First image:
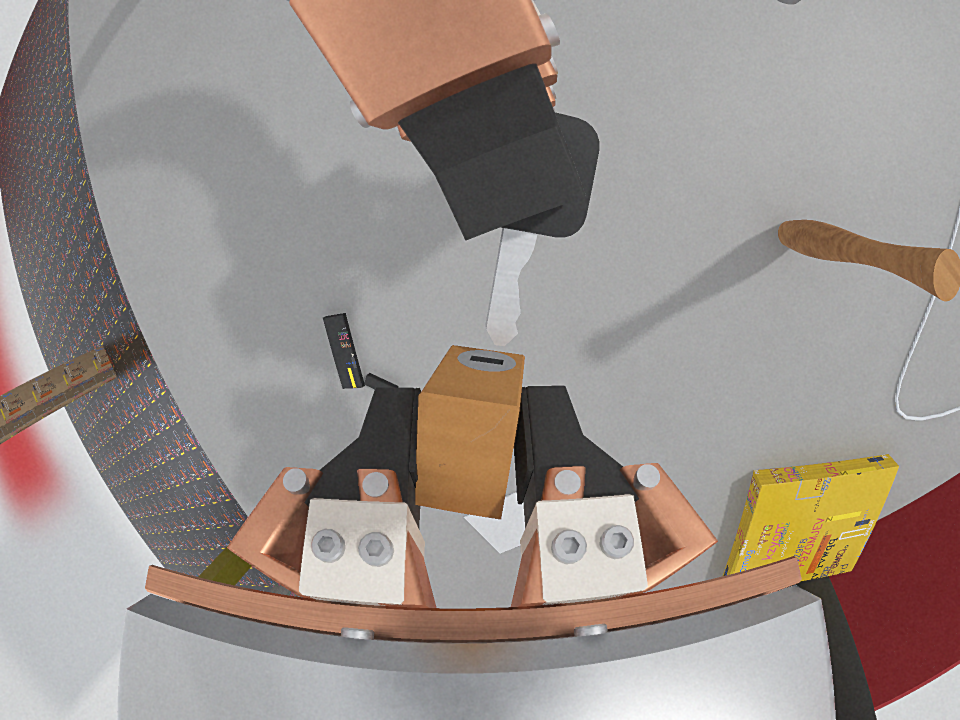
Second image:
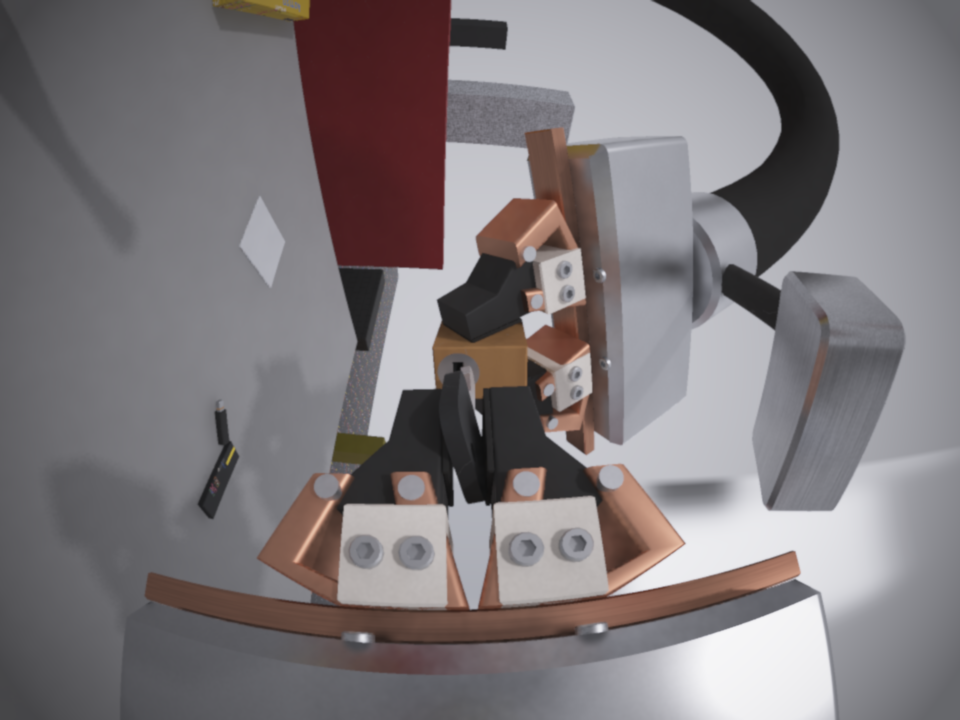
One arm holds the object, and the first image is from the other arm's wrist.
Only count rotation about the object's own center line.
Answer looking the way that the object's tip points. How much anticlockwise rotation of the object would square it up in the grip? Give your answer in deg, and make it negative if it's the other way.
-13

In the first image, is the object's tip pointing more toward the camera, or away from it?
away

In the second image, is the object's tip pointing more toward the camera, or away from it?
away
